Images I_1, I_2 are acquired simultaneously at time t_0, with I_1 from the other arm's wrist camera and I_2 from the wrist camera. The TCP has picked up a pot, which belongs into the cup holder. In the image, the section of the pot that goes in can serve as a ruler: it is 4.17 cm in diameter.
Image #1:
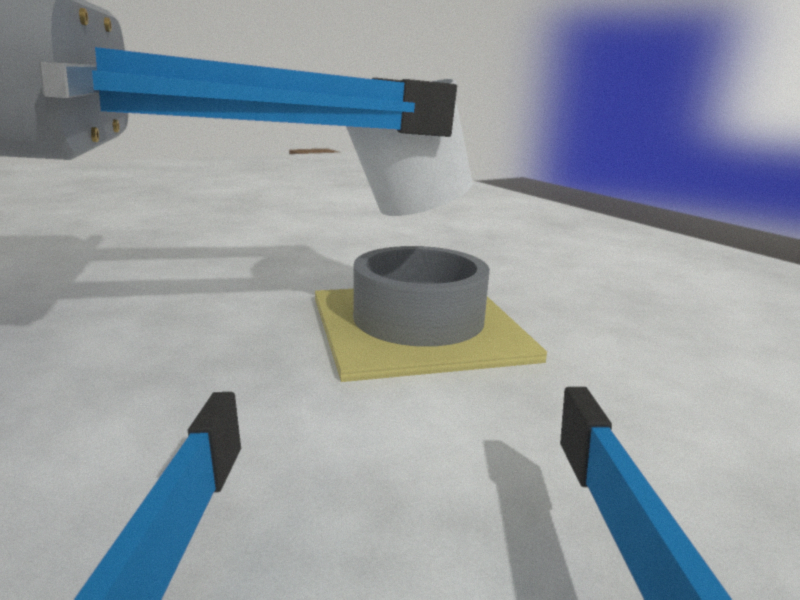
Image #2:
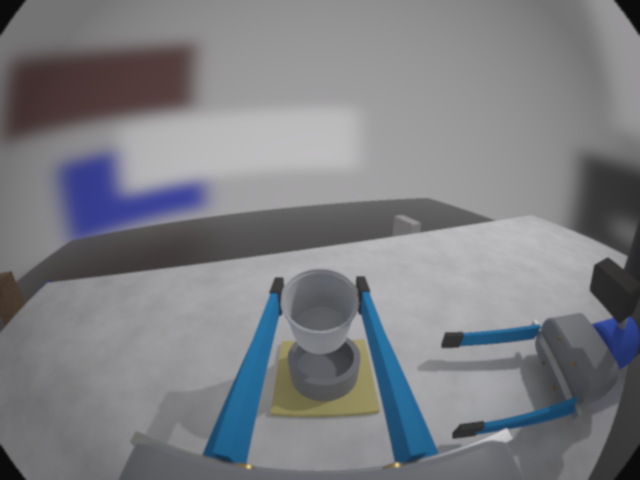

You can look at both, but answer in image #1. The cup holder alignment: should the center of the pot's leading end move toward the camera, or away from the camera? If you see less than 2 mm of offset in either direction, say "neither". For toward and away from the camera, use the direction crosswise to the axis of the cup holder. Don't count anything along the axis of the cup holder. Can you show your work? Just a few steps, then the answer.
Image #1: lower end at (425, 195), cup holder at (421, 264)
Image #2: lower end at (320, 328), cup holder at (324, 355)
Let g be the gap along the axis, d the offset away from image #1's camera, and s the offset to the right in image #1
s ≈ 0.1 mm
In image #1 it looks 30.0 mm out along the axis: 0.95 g + 0.31 d = 30.0
In image #2 it looks -2.5 mm across the axis (right is positive): -0.96 d + 0.28 s = -2.5
Solving: g = 30.7 mm, d = 2.6 mm
Answer: Toward
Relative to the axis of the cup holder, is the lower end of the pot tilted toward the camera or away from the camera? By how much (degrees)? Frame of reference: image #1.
Away, 6°
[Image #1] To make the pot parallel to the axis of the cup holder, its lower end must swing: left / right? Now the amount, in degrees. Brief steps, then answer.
Lower end at (425, 195)
20 mm back along its center line: (412, 151)
If it were straight, that would be at (427, 148)
The difference has a component of 15.6 px left
At about 2.38 px/mm, that's 15.6 / 2.38 = 6.6 mm
Its back end leans asin(6.6 / 20) = 19° that way, so its lower end points right
Answer: Left, 19°
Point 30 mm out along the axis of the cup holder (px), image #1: (425, 198)
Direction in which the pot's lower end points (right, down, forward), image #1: [0.30, 0.85, 0.43]
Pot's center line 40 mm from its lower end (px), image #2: (320, 299)
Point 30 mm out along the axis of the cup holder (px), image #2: (323, 330)
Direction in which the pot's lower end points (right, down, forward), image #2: [0.01, 0.75, 0.66]
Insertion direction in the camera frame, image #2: [0.02, 0.93, 0.36]
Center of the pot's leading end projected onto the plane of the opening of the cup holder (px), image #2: (321, 354)
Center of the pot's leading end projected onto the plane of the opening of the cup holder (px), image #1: (421, 263)
